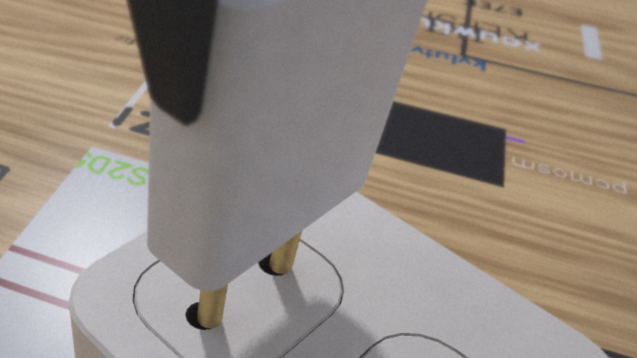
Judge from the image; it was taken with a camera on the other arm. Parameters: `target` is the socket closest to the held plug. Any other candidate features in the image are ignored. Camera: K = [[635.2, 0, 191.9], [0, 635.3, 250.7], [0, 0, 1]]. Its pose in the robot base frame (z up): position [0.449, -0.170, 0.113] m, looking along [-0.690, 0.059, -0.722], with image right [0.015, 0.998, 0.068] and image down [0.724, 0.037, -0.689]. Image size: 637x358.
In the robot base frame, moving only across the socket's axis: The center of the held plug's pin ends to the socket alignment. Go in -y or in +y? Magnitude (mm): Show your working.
Move right ≈ -1.2 mm, along [0.21, 0.98, 0.00]
Move away from the camera ≈ 0.7 mm, along [-0.98, 0.21, 0.00]
y: -1.2 × 0.98 + 0.7 × 0.21 = -1.0 mm
So: -y, 1.0 mm
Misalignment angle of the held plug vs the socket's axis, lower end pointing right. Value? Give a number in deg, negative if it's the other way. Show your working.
Lower end at (246, 292)
50 mm back along its center line: (298, 33)
If it were straight, that would be at (298, 33)
The difference has a component of 0.0 px left
At about 8.1 px/mm, that's 0.0 / 8.1 = 0.0 mm
Its top leans asin(0.0 / 50) = 0° that way
So: 0
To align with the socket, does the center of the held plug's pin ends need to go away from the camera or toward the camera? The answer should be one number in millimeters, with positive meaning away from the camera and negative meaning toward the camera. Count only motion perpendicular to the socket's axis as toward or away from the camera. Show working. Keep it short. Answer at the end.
Lower end at (246, 292), socket at (240, 288)
Gap along the axis ≈ 0.1 mm
Pushed straight in, it lands at (246, 292)
Its miss has a component of 3.1 px toward the camera
Scale that way ≈ 4.16 px/mm
Offset = 3.1 / 4.16 = 0.7 mm
So: 0.7
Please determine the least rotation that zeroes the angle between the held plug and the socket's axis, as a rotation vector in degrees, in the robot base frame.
[0, 0, 0]
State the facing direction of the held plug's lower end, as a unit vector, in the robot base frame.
[0.00, 0.00, -1.00]
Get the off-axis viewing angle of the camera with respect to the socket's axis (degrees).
41 deg
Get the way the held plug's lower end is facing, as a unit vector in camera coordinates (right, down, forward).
[-0.07, 0.69, 0.72]
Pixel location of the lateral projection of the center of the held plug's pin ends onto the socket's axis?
(240, 287)
